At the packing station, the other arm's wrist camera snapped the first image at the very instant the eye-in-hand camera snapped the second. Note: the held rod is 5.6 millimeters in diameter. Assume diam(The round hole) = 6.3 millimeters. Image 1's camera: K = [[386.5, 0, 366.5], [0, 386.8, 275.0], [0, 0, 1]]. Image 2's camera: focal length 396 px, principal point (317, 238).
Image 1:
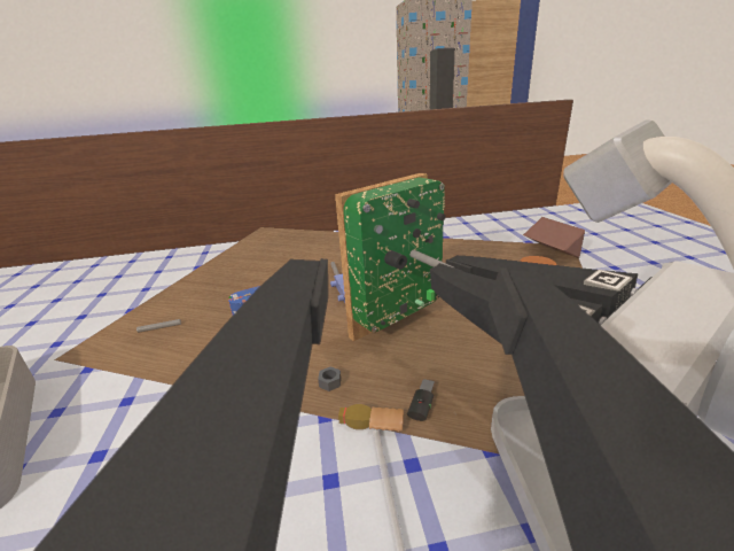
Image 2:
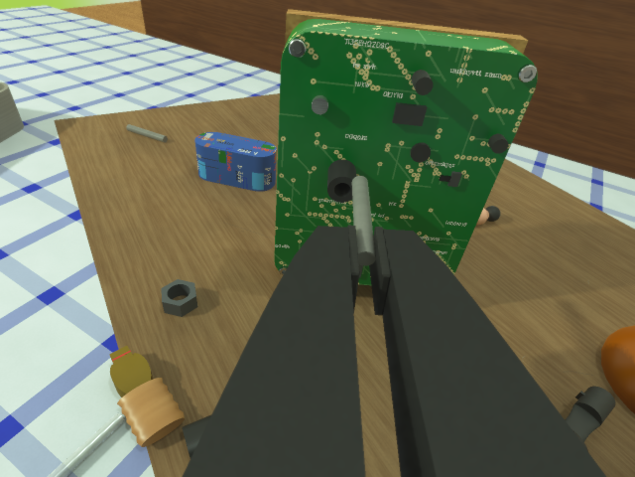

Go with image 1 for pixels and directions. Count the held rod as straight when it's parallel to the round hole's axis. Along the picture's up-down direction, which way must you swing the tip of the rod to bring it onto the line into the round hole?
Downward
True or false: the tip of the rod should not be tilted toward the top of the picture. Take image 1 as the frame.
True
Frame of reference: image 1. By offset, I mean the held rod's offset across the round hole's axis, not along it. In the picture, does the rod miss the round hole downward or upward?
It misses upward in the picture.
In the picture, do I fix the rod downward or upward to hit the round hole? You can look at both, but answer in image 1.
Fix it downward in the picture.
